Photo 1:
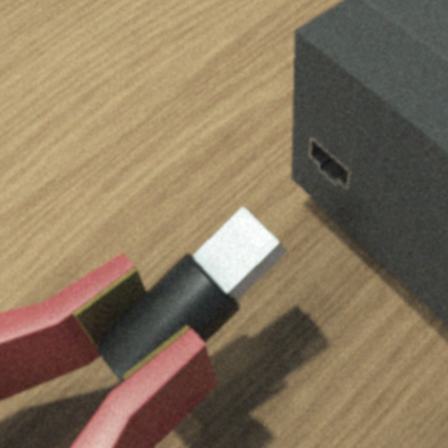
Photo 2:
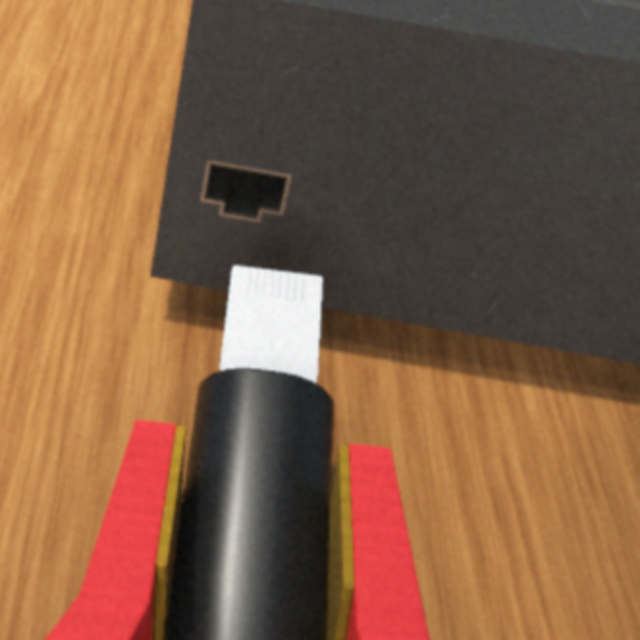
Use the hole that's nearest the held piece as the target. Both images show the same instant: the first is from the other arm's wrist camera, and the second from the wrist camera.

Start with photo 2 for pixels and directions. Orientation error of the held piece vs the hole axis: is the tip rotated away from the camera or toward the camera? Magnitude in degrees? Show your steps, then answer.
Tip at [275, 283]
30 mm back along its center line: [254, 528]
If it were straight, that would be at [264, 491]
The difference has a component of 46.2 px away from the camera
At about 5.96 px/mm, that's 46.2 / 5.96 = 7.8 mm
Its back end leans asin(7.8 / 30) = 15° that way, so its tip points toward the camera
So: 15° toward

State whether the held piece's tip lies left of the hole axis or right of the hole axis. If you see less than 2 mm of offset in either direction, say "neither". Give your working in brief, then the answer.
Tip at [275, 283], hole at [245, 188]
Gap along the axis ≈ 24.4 mm
Pushed straight in, it lands at [282, 167]
Its miss has a component of 35.3 px right
Scale that way ≈ 6.42 px/mm
Offset = 35.3 / 6.42 = 5.5 mm
So: right

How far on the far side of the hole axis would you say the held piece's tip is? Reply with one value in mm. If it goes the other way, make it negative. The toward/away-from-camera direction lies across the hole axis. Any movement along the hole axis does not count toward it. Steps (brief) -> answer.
Photo 2: tip at [275, 283], hole at [245, 188]
Photo 1: tip at [265, 229], hole at [329, 163]
Let g be the gap along the axis, d the offset away from photo 2's camera, and s the offset to the right in photo 2
s ≈ 5.5 mm
In photo 2 it looks 11.9 mm out along the axis: 0.64 g + 0.77 d - 0.02 s = 11.9
In photo 1 it looks 19.2 mm out along the axis: 0.91 g + 0.37 d - 0.2 s = 19.2
Solving: g = 24.1 mm, d = -4.4 mm
So: -4.4

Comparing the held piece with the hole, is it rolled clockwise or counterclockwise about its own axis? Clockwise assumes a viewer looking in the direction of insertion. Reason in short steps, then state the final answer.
Across its tip, its midline runs from [232, 278] to [319, 289]
Matched to the hole, that would run from [233, 276] to [318, 291]
So it's rolled about 5° counterclockwise
So: counterclockwise
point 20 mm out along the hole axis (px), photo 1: [265, 213]
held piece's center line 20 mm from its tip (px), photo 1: [198, 295]
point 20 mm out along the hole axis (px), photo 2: [235, 281]
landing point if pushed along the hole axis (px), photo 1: [346, 164]

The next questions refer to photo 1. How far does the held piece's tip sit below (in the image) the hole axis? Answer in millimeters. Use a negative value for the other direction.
+2.6

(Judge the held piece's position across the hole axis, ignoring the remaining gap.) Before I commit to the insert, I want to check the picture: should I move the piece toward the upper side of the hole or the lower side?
Move it toward the upper side in the picture.

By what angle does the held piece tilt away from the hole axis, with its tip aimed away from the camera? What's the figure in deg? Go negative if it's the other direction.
-14
